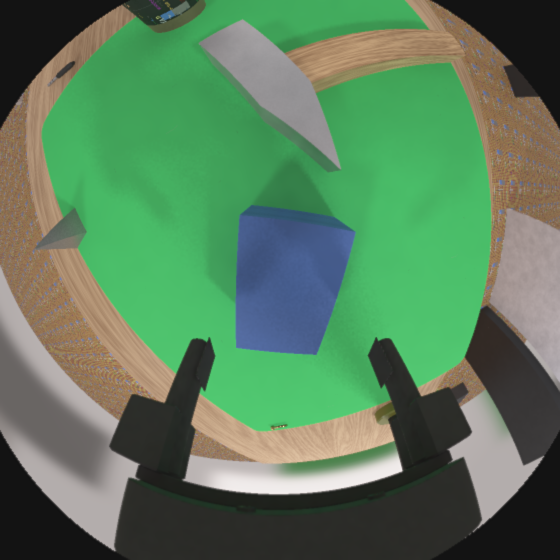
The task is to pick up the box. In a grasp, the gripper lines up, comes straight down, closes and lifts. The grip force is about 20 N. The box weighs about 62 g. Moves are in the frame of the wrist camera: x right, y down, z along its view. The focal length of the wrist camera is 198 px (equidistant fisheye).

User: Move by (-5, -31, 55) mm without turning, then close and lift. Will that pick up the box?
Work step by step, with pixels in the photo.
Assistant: Open fingertips: (227, 287) and (337, 289)
Their height above the table: 7 mm
Way in: clear.
The fingers overlap it by 37 mm from their tips.
Width at the pads: 61 mm
Once gripped, the pads press on it about 5° from head-on.
Weight: about 62 g
Center of mass: (285, 282), 13 mm horizontally from the middle of where it's gripped
The pads can hold that.
Answer: Yes.

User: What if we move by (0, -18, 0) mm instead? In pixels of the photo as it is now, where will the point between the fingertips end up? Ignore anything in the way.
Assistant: (295, 318)

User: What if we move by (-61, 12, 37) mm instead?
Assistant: (209, 344)

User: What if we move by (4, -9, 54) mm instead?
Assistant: (294, 316)

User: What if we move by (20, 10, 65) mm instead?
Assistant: (312, 335)
